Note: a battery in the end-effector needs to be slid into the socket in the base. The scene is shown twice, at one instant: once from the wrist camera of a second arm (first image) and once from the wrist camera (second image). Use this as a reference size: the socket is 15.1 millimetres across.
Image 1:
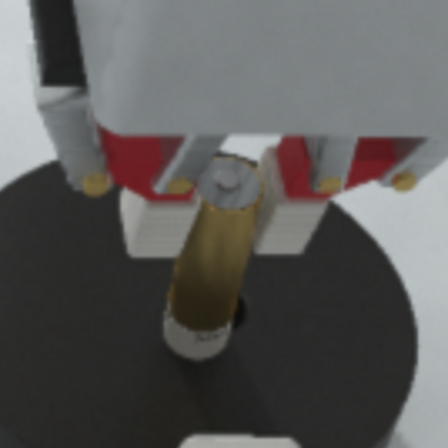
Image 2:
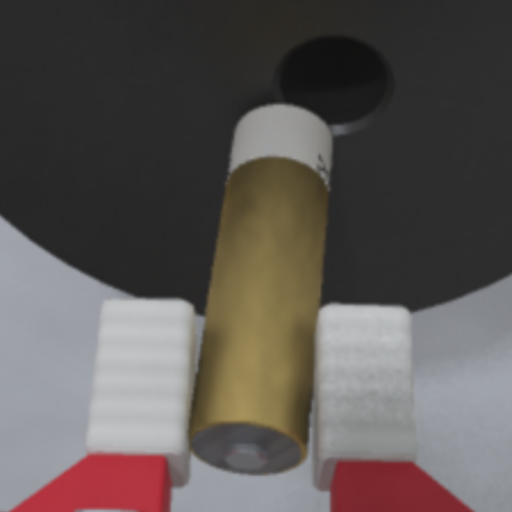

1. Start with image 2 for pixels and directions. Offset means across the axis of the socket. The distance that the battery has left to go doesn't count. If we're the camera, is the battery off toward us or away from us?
away from us
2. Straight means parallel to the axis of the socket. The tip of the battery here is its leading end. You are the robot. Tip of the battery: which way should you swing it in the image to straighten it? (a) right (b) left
b
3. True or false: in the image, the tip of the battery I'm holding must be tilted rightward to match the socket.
False
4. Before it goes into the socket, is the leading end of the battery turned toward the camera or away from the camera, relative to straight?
toward
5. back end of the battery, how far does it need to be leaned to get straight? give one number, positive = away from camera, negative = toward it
-6°
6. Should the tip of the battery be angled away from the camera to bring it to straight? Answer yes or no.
yes
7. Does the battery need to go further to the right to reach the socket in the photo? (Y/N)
Y
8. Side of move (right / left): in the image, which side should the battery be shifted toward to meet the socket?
Right
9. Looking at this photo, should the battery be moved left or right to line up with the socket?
It should be moved right.
